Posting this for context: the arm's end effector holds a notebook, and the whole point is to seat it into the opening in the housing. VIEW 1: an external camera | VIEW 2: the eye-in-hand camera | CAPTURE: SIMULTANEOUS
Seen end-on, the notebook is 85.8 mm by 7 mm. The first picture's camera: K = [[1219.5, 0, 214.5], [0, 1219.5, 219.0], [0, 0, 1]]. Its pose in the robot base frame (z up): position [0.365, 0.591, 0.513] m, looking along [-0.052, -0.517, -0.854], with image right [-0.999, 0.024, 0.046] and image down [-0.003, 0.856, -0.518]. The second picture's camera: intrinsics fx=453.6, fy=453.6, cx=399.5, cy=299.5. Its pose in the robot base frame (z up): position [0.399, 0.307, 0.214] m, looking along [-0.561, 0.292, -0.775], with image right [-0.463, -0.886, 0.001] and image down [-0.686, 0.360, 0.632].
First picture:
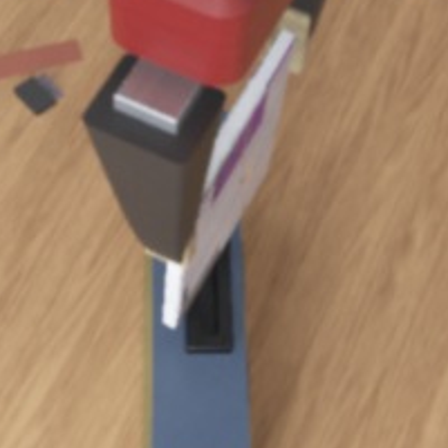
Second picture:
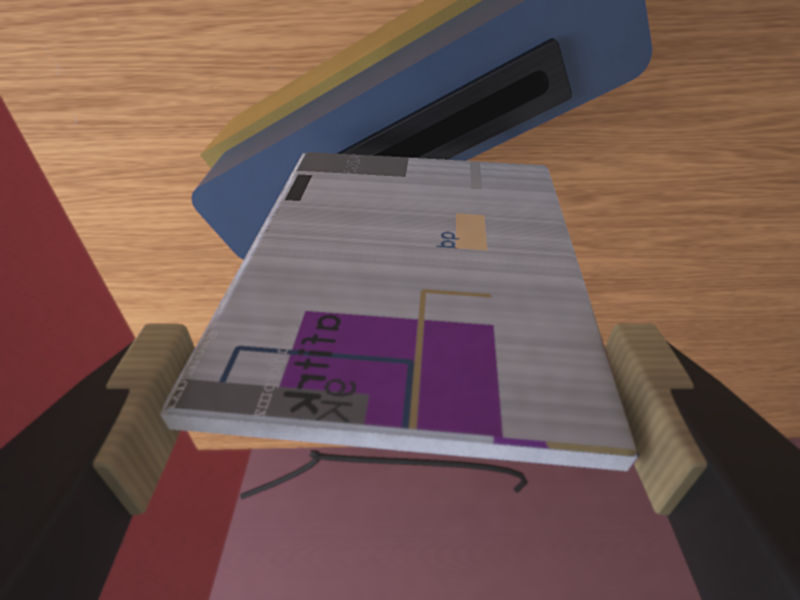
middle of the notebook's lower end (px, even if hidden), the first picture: (216, 242)
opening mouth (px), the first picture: (207, 246)
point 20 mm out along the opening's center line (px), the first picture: (209, 223)
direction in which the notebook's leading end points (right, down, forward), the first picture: [-0.06, 0.42, 0.91]
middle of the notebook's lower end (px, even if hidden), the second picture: (424, 166)
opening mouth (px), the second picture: (431, 138)
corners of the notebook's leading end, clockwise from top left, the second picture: (306, 153), (545, 166), (542, 180), (308, 166)
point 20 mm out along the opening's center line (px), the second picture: (434, 159)
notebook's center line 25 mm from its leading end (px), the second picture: (419, 204)
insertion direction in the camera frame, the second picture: [0.00, -0.63, 0.77]
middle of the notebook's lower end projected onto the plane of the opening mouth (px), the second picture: (422, 153)
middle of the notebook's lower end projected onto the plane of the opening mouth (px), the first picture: (215, 256)
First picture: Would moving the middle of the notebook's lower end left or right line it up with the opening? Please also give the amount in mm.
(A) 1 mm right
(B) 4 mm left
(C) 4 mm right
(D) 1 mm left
B
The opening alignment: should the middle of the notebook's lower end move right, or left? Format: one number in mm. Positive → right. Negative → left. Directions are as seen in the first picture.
-4
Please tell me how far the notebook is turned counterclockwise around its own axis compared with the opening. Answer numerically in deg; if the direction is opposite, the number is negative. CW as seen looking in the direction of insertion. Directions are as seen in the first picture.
-29
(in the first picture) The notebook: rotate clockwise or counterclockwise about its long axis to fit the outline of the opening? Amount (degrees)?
29 degrees counterclockwise
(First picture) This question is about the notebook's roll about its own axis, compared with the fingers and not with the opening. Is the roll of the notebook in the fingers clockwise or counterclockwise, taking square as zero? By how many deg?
1 degree clockwise
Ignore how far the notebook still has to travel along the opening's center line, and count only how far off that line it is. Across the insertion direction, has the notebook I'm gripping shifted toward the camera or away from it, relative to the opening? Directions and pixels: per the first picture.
It has shifted toward the camera.
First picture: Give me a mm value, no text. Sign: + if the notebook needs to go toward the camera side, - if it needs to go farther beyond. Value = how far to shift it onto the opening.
-5
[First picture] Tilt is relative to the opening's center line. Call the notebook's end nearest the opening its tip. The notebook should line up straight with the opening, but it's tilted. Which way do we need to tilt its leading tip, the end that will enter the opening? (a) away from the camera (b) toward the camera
b
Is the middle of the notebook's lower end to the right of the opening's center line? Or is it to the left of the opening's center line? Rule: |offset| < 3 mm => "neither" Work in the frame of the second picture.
left
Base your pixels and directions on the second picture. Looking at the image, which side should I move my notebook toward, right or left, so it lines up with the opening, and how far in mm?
Right, 4 mm
